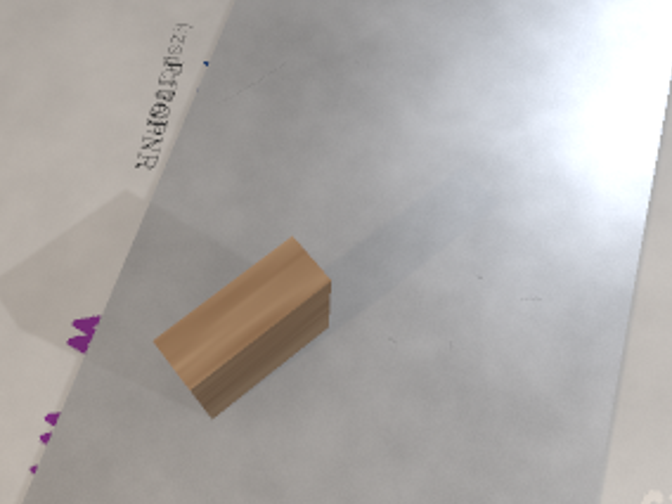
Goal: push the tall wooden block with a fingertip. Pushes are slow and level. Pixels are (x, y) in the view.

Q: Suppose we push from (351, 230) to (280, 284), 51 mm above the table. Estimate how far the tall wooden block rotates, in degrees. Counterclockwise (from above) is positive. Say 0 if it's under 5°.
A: 0
